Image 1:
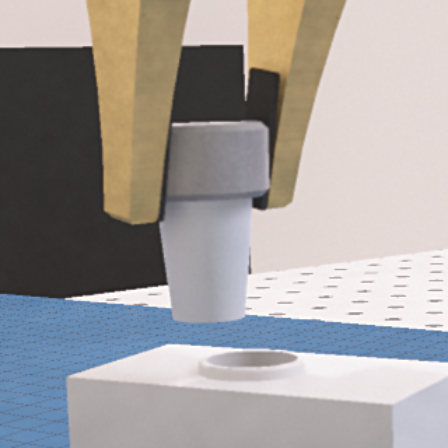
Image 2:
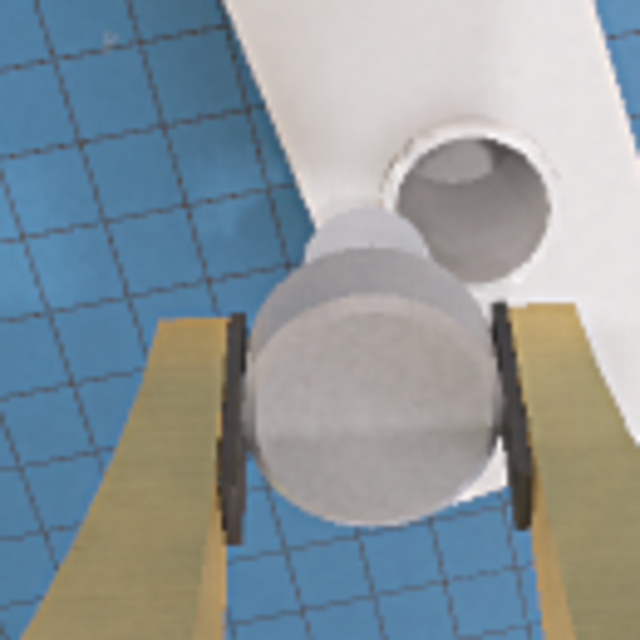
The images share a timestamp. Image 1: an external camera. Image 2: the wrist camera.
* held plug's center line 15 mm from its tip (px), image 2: [370, 338]
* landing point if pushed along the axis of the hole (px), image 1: [210, 369]
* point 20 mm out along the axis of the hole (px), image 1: [247, 232]
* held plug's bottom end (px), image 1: [208, 316]
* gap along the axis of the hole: 8.2 mm
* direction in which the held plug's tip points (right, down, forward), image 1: [0.03, 0.99, 0.16]
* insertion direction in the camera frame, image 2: [-0.10, -0.47, 0.87]
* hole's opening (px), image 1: [251, 358]
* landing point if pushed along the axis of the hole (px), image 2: [365, 231]
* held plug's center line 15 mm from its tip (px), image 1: [205, 218]
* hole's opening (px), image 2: [472, 212]
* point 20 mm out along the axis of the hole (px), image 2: [490, 300]
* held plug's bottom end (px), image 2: [367, 265]
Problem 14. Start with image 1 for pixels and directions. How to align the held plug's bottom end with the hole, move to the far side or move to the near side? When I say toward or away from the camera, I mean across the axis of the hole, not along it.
far side
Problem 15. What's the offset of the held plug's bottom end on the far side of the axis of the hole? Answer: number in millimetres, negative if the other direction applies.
-7.8
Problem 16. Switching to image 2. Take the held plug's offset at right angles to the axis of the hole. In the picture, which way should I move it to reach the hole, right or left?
right
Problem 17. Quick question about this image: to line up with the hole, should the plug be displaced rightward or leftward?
It should be displaced rightward.
